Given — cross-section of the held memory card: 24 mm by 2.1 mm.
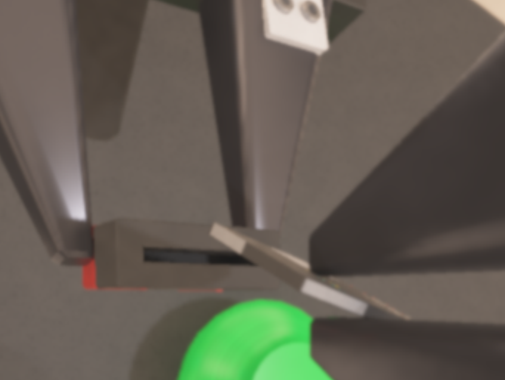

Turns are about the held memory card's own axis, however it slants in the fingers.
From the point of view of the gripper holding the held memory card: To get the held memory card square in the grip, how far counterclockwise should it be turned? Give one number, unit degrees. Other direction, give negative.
18.3
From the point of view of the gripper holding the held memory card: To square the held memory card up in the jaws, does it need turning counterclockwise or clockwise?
counterclockwise
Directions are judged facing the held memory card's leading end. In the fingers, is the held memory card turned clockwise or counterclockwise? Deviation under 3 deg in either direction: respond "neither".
counterclockwise
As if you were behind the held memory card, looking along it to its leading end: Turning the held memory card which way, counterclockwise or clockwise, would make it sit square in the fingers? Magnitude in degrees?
counterclockwise, 18.3 deg
